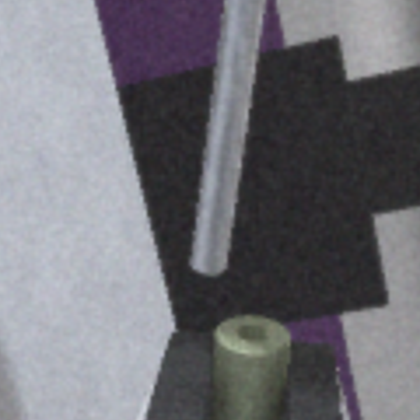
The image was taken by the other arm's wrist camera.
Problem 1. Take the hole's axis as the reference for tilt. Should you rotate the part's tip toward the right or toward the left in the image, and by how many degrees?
Toward the right, 4°
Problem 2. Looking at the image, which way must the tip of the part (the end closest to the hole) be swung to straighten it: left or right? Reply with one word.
right
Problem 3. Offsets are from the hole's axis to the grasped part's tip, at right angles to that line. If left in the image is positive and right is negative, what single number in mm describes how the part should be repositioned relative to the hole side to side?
-7.8 mm
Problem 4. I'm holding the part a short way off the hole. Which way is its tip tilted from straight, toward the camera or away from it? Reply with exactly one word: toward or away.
toward
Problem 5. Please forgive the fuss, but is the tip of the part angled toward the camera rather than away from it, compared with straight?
Yes
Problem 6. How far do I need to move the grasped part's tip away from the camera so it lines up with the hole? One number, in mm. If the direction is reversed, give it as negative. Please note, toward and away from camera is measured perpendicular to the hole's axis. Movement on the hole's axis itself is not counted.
3.5
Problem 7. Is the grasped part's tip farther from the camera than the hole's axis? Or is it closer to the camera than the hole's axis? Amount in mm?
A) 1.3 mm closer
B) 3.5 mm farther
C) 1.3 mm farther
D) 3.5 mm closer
D
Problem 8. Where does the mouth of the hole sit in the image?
(253,333)
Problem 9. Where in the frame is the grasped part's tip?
(207,271)
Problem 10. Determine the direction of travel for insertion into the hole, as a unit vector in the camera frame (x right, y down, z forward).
[-0.10, 0.82, 0.56]
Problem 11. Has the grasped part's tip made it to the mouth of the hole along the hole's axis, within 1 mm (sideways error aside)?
no
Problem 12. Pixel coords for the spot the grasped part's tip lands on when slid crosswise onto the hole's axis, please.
(258,264)
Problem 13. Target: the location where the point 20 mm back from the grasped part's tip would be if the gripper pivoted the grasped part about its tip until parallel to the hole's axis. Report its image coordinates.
(213,143)
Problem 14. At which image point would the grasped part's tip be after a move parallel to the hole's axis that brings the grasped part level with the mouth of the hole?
(204,340)
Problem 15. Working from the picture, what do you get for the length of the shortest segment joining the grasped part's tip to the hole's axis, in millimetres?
8.6
